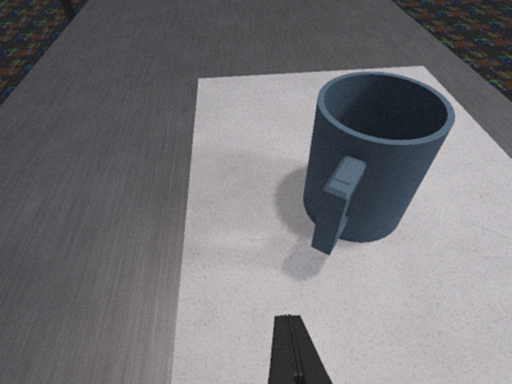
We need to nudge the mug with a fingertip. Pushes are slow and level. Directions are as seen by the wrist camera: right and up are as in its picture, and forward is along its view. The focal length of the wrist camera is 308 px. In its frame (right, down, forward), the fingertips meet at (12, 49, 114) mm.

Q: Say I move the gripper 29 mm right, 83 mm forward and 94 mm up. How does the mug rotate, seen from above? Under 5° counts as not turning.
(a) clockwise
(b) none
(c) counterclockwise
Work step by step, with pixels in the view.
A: The push goes from (287, 323) to (319, 121).
In the view, it goes mostly up.
The center of mass is at (359, 172). Projected to the push's height, it's at (368, 143).
The push's line passes left of the center of mass.
Pushing up, left of the center of mass, turns it clockwise.
Answer: a
